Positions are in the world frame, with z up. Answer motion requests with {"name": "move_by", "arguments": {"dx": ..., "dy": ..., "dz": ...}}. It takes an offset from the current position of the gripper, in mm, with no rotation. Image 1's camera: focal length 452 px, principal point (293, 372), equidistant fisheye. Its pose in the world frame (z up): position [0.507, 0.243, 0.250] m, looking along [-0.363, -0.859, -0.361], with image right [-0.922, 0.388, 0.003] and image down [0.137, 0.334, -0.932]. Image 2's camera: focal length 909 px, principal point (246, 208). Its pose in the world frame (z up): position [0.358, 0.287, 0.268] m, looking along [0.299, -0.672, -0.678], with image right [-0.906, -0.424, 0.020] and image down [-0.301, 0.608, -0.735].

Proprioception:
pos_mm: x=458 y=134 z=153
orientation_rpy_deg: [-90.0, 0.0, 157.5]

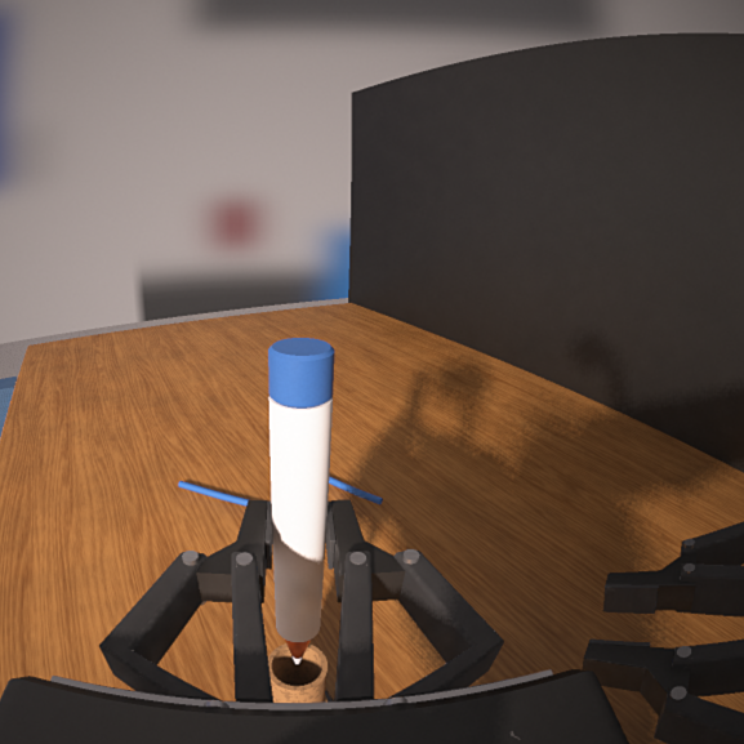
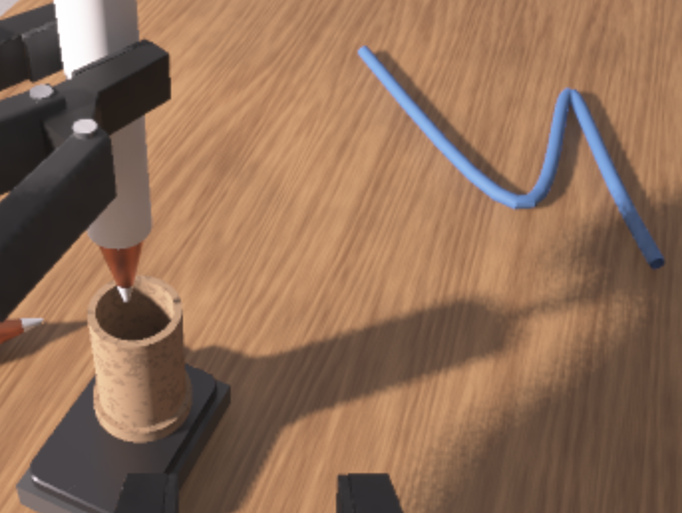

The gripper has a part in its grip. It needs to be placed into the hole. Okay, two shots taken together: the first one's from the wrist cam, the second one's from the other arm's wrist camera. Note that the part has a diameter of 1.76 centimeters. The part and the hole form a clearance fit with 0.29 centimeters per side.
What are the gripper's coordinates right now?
x=458 y=134 z=153
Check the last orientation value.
[-90.0, 0.0, 157.5]
